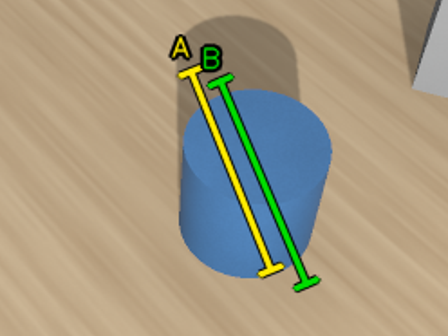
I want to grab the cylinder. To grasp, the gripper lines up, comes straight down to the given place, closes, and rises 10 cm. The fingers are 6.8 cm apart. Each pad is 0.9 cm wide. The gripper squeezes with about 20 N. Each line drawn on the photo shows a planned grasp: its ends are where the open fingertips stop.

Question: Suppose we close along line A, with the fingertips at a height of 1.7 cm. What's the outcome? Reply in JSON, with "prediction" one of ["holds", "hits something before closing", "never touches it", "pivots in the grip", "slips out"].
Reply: {"prediction": "holds"}
